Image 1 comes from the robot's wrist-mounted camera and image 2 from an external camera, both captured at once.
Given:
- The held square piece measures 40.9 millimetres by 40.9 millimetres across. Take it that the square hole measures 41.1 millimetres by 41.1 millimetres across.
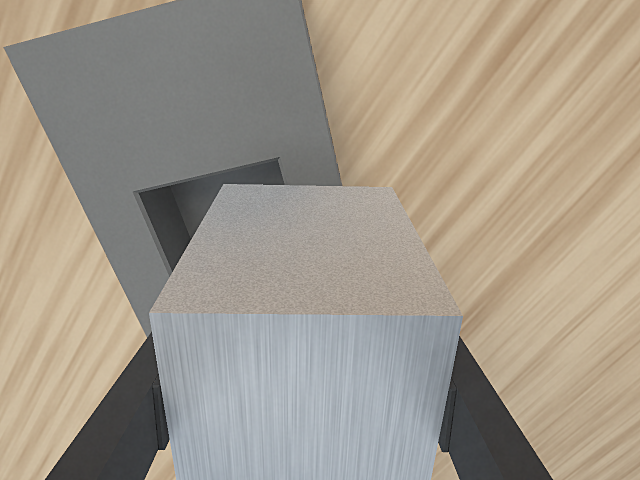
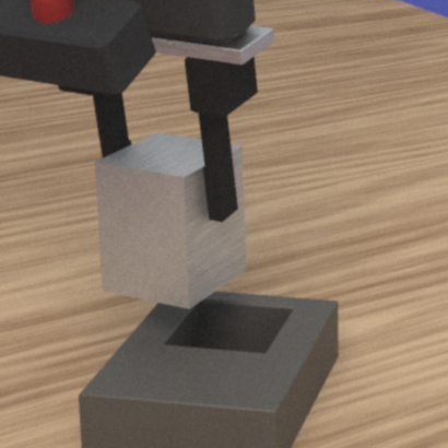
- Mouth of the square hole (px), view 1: (229, 242)
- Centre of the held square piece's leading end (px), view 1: (307, 260)
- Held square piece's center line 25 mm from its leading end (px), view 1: (306, 315)
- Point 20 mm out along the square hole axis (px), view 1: (215, 276)
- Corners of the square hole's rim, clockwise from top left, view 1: (137, 194), (277, 161), (312, 286), (188, 312)
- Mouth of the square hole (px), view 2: (230, 324)
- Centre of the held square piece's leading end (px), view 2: (175, 280)
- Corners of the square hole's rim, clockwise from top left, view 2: (198, 299), (293, 306), (264, 352), (162, 343)
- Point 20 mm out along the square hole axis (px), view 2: (228, 279)
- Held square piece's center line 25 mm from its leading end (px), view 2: (173, 222)
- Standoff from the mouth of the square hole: 0.0164 m
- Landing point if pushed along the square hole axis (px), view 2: (177, 317)
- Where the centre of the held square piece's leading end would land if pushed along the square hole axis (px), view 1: (307, 234)
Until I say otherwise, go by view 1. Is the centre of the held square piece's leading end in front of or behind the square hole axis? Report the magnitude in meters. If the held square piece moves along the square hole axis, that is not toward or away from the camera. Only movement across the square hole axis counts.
0.0081 m in front
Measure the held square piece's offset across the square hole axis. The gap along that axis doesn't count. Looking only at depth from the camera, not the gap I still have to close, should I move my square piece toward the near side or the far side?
Toward the far side.
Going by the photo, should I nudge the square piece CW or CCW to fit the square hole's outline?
Nudge it 15° CCW.
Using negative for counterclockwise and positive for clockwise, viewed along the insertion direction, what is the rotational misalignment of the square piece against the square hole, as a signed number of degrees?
+15°
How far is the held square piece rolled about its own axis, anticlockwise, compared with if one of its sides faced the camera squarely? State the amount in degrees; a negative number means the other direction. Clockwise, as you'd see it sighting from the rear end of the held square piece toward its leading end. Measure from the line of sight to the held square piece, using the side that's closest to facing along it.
0
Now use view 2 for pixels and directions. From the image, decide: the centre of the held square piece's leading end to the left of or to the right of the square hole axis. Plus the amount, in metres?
0.0210 m left
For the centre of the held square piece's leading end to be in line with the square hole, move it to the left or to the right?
Right
